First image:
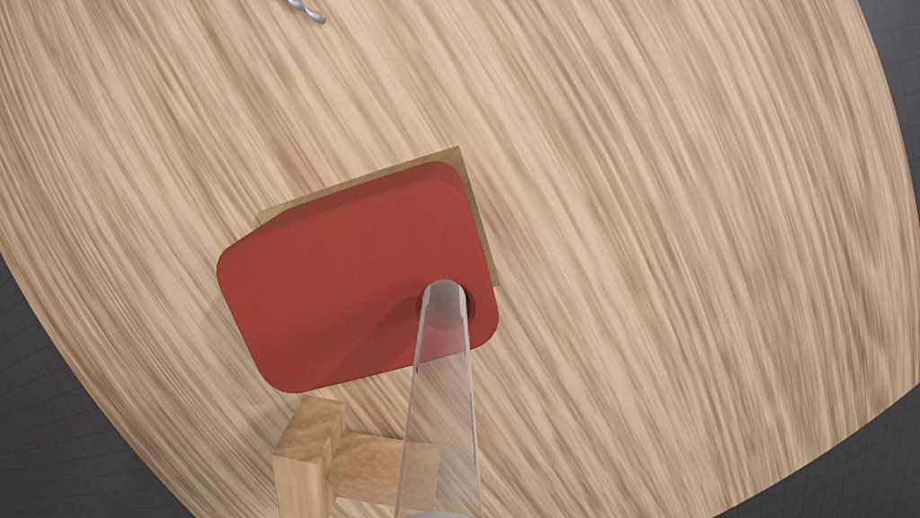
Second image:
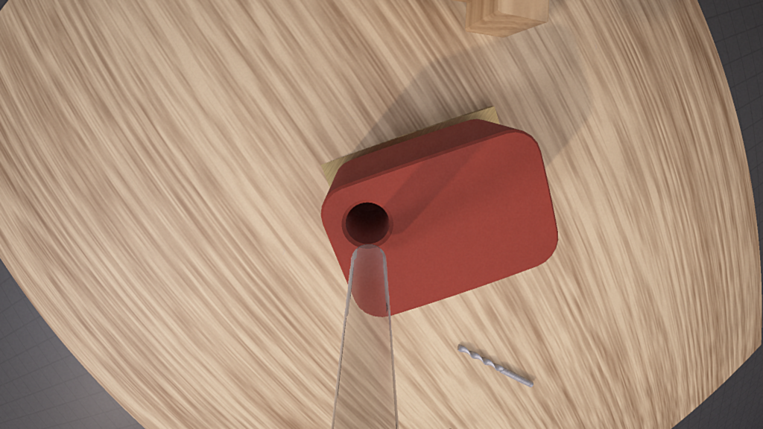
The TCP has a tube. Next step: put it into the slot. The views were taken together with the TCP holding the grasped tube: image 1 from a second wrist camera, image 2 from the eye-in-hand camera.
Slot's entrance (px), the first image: (445, 308)
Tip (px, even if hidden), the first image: (444, 298)
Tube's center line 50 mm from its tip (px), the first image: (441, 411)
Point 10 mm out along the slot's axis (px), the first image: (445, 323)
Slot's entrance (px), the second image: (367, 224)
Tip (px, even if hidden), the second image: (368, 259)
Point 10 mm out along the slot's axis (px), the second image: (367, 235)
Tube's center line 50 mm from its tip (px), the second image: (366, 357)
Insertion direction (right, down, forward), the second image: [0.00, -0.30, 0.95]
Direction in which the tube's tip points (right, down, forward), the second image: [0.00, -0.30, 0.95]
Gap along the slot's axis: 11.1 mm
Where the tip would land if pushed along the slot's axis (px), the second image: (369, 246)
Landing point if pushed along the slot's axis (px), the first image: (444, 283)

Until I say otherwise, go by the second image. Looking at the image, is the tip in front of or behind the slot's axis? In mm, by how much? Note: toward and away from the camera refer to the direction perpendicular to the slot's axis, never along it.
Behind, 7.6 mm

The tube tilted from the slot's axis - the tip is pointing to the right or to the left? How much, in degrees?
0°

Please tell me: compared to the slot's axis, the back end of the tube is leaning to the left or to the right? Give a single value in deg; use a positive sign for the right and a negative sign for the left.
0

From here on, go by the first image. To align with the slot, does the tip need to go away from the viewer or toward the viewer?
Away

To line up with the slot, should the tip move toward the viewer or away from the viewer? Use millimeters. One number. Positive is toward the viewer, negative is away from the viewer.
-7.6
